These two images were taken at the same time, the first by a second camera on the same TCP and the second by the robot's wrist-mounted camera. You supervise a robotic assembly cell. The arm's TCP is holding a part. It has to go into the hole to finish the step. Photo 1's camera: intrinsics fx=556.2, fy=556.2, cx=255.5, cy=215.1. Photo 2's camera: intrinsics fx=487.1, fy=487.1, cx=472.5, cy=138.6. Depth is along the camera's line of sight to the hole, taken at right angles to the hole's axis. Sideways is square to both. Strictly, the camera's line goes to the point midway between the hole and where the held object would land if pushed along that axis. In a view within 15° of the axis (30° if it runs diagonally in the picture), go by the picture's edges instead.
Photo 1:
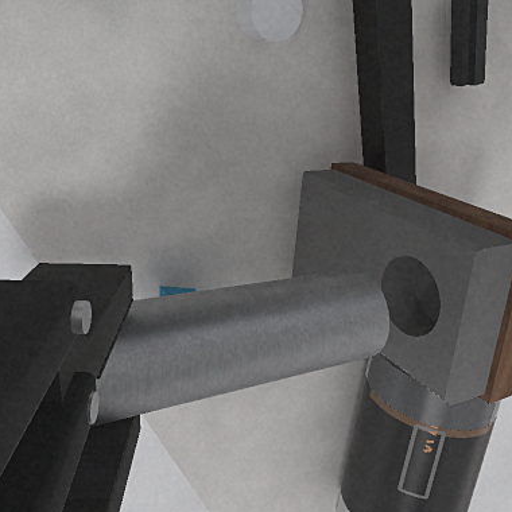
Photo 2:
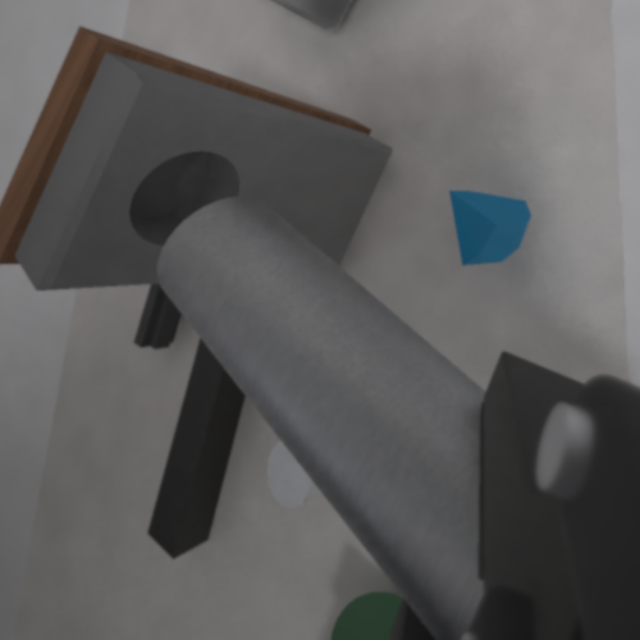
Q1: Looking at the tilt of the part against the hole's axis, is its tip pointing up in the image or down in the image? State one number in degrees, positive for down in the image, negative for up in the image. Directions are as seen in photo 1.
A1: 1
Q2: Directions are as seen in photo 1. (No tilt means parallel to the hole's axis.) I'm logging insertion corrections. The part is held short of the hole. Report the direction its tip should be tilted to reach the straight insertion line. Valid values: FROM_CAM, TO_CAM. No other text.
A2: TO_CAM
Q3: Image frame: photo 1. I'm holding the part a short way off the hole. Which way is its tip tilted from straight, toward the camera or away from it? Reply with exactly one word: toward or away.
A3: away
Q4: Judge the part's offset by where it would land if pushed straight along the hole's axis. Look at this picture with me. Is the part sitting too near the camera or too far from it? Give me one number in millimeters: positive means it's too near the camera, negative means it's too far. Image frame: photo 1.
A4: +4.1 mm
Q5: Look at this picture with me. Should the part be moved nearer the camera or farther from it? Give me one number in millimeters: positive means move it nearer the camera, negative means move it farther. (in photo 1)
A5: -4.1 mm
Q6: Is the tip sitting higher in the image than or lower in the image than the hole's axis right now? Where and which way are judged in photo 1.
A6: Lower
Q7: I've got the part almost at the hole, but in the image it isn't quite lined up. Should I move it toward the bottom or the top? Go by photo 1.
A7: top
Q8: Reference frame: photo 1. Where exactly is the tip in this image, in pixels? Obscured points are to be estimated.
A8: (358, 313)
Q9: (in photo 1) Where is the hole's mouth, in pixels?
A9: (408, 295)
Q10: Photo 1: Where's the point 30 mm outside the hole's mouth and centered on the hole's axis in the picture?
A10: (334, 311)
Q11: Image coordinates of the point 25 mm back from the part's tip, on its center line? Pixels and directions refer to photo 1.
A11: (287, 326)
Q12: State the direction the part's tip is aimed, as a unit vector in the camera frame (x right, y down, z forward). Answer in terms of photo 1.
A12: [0.86, -0.06, 0.50]
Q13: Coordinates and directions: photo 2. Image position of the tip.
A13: (222, 249)
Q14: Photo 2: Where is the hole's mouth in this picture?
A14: (189, 199)
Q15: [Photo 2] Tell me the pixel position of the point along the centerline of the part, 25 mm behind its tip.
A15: (287, 316)
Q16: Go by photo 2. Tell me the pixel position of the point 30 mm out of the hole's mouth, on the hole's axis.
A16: (255, 258)
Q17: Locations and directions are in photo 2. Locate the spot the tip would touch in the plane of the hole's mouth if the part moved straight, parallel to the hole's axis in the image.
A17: (170, 200)
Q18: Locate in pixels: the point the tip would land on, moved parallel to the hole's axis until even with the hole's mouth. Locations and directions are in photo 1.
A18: (419, 300)
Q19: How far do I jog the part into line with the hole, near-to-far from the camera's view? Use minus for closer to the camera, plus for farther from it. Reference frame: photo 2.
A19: +3.4 mm
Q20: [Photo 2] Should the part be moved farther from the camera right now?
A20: Yes
